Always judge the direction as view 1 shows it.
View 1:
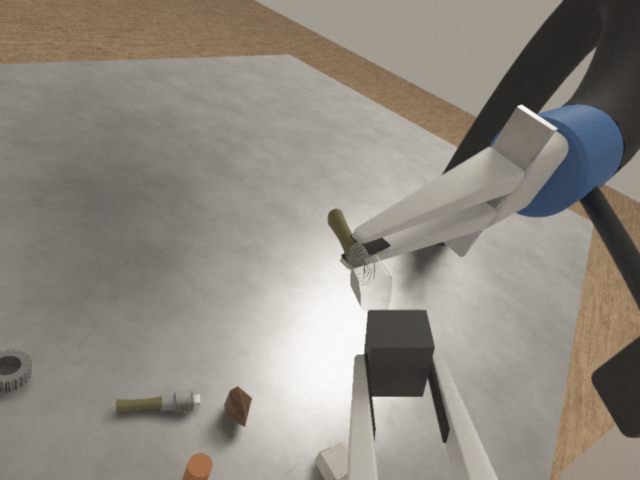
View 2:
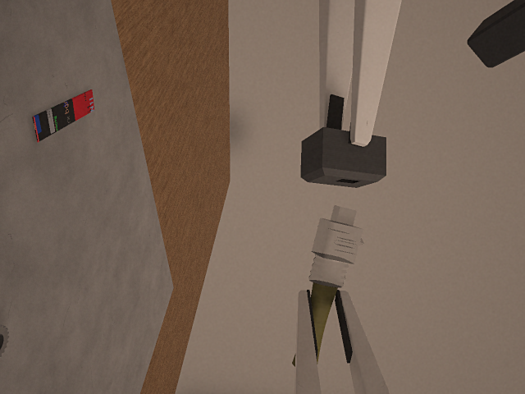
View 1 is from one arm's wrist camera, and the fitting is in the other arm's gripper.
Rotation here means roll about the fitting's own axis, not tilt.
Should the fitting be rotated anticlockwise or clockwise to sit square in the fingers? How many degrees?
Clockwise, 17°
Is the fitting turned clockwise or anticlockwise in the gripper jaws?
Anticlockwise
